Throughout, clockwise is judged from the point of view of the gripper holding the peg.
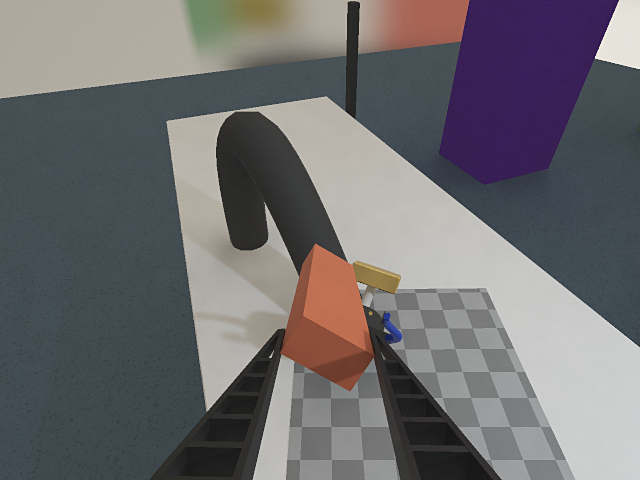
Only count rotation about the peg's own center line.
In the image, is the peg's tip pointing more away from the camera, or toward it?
Away
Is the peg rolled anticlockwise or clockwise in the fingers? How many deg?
30.5° clockwise
